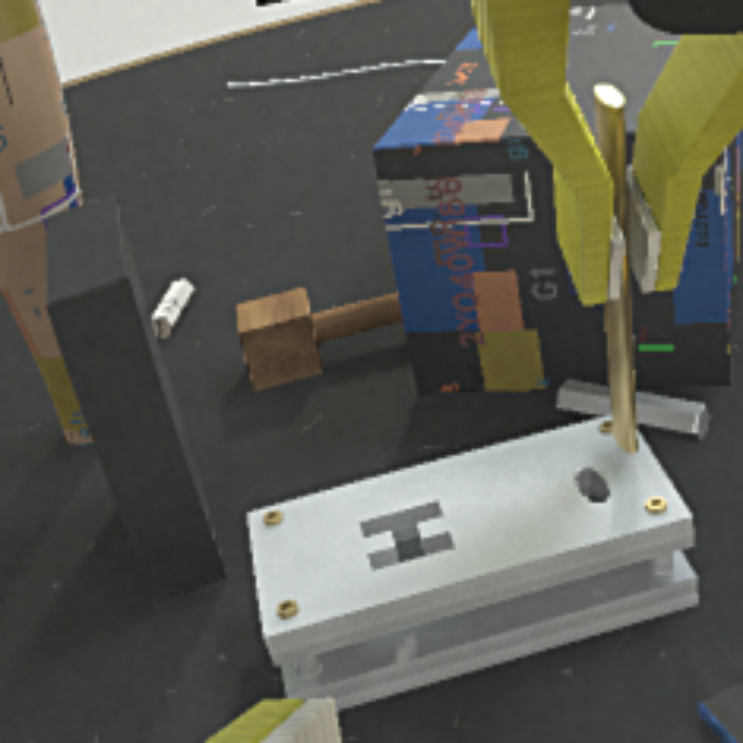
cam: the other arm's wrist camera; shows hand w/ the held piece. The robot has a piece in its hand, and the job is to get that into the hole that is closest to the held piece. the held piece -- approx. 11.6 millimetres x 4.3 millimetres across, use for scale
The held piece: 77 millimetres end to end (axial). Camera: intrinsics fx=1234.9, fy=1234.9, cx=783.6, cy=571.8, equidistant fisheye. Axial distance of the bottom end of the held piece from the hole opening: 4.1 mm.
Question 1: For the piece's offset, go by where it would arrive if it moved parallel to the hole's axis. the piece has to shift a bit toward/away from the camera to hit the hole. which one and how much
toward, 9 mm
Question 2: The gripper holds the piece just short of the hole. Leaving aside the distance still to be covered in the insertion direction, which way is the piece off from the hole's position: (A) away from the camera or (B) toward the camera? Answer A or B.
A
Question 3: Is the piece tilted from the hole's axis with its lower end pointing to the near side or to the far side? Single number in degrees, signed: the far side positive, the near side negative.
4
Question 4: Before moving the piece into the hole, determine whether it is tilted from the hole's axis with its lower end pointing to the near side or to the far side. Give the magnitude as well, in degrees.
Far side, 4°
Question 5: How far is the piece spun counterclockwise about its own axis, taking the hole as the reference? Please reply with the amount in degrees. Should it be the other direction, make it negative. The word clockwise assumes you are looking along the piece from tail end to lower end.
-1
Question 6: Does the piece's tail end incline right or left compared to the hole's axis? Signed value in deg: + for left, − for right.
-2
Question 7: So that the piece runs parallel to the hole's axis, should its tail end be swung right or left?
Left
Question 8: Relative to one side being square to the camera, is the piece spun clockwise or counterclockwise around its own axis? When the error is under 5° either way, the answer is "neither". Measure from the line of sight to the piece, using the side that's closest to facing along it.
Counterclockwise
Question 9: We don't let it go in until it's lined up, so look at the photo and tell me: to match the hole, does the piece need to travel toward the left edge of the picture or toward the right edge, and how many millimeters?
Toward the left edge, 8 mm
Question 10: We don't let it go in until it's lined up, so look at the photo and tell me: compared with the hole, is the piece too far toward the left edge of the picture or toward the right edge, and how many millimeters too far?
Toward the right edge, 8 mm
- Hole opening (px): (592, 483)
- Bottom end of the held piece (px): (625, 439)
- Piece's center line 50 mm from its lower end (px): (614, 226)
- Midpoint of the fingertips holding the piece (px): (616, 261)
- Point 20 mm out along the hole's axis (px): (582, 401)
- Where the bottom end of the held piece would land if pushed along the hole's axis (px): (626, 455)
